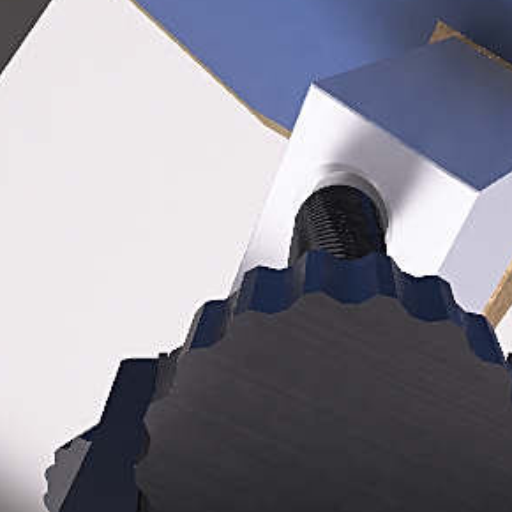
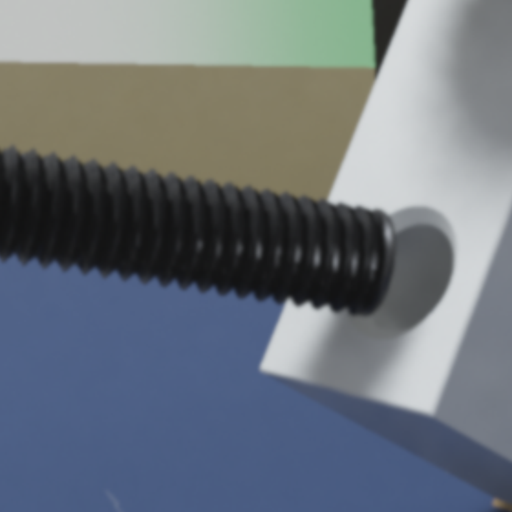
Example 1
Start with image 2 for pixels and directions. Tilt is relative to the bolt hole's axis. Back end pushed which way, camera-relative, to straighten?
Toward the camera.
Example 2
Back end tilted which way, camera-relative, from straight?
Away from the camera.
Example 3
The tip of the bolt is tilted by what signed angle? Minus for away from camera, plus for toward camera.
+21°
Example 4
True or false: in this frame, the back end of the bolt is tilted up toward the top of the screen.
False
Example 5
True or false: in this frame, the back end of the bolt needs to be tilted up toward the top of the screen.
True
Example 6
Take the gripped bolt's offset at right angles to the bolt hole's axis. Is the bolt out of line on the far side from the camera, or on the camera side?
On the far side from the camera, 1.1 mm.
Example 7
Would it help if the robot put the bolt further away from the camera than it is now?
No
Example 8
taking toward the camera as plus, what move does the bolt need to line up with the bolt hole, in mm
+1.1 mm
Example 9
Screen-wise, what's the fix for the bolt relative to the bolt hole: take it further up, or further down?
Take it further up on the screen.
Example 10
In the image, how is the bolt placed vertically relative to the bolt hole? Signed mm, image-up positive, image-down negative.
-0.8 mm
